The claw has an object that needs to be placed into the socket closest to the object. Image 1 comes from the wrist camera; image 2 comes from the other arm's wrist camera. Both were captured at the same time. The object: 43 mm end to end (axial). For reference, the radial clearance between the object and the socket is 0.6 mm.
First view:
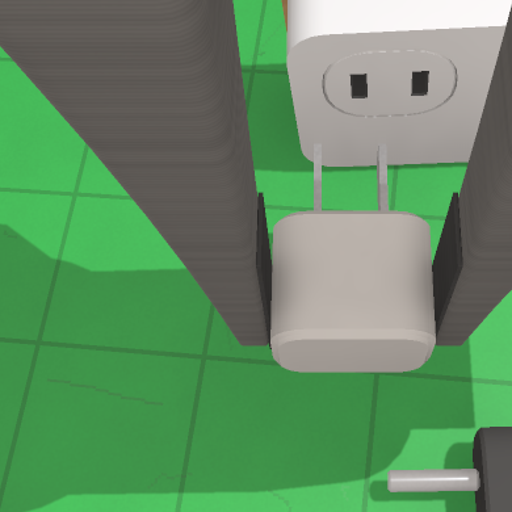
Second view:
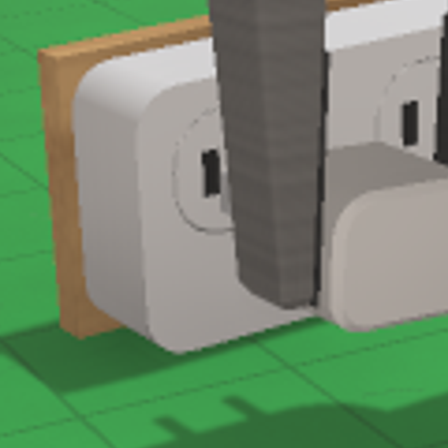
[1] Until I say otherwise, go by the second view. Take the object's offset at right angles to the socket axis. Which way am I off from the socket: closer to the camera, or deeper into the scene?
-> Closer to the camera.

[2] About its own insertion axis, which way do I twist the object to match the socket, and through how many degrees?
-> Counterclockwise, through 4 degrees.

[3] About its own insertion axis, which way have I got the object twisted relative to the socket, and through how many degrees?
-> Clockwise, through 4 degrees.
